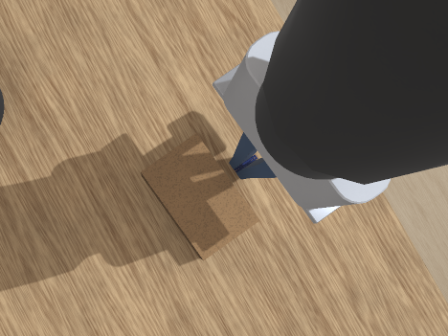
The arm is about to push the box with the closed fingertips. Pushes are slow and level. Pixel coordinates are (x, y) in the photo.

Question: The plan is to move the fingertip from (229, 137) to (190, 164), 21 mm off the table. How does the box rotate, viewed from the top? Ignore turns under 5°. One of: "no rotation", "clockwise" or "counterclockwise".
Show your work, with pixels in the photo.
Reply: In the photo, it goes mostly left.
The center of mass is at (198, 197).
The push's line passes above the center of mass.
Pushing left, above the center of mass, turns it counterclockwise.
Answer: counterclockwise
